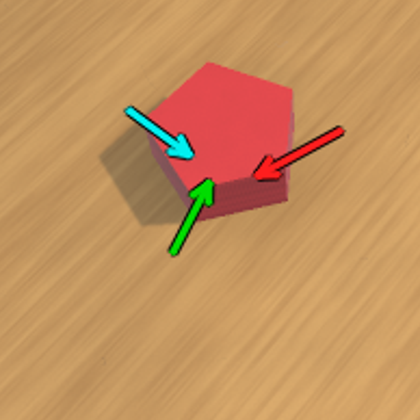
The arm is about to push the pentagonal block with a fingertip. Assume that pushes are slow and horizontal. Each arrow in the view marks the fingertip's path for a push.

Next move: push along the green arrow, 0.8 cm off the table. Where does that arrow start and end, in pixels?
From (173, 251) to (208, 183)

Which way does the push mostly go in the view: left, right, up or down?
up

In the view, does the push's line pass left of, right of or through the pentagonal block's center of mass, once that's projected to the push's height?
Through it

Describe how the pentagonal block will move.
It slides along with almost no turn.
